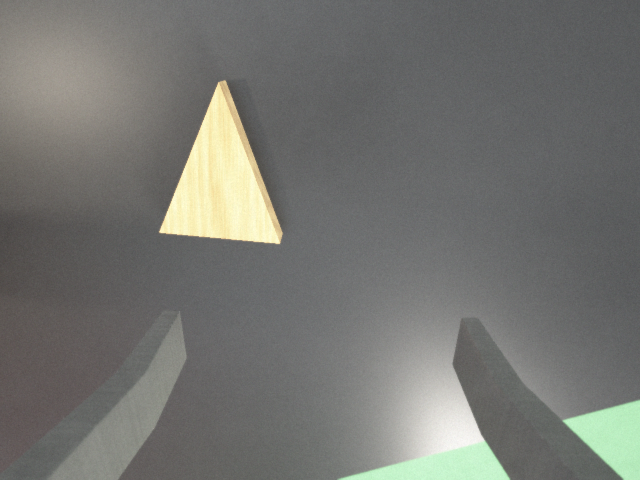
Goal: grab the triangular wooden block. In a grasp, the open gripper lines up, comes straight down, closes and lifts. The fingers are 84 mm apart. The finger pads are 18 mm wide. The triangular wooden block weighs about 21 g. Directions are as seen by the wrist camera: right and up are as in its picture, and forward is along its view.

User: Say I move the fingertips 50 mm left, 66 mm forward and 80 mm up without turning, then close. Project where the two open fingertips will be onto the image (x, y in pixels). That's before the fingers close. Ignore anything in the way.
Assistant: (123, 131) and (302, 135)

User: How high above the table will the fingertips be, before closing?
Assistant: 19 mm

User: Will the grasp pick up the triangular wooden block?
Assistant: No.
